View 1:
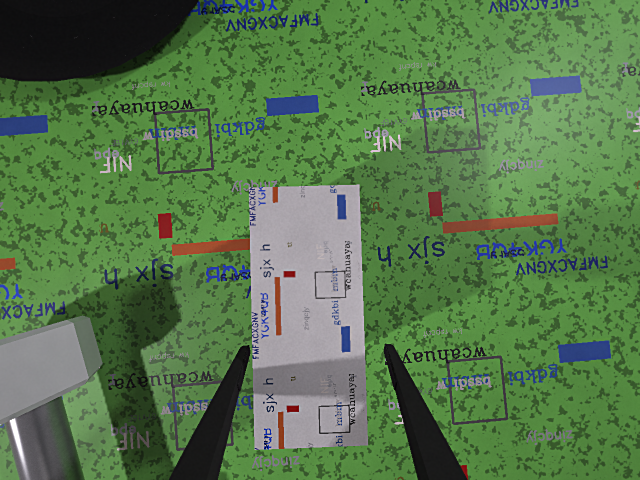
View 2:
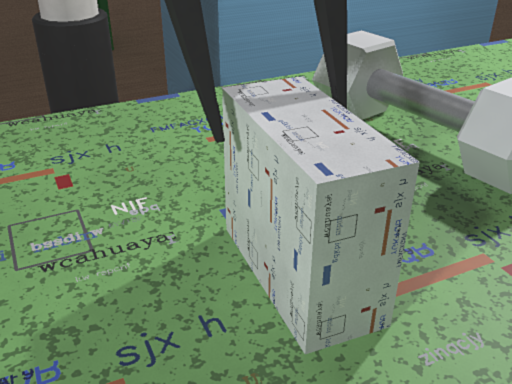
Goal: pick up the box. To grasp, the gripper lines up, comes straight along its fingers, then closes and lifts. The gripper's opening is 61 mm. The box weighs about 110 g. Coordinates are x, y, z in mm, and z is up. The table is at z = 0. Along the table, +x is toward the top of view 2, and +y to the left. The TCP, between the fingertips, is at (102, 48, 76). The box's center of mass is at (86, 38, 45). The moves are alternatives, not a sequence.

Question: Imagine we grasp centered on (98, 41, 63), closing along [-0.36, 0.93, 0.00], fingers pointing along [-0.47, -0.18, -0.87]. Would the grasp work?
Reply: Yes

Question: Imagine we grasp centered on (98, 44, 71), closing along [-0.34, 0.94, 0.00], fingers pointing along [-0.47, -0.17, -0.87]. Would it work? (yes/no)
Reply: yes

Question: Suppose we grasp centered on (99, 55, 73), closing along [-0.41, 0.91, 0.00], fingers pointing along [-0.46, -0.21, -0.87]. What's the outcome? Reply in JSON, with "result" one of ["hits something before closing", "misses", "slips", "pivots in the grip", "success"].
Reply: {"result": "hits something before closing"}
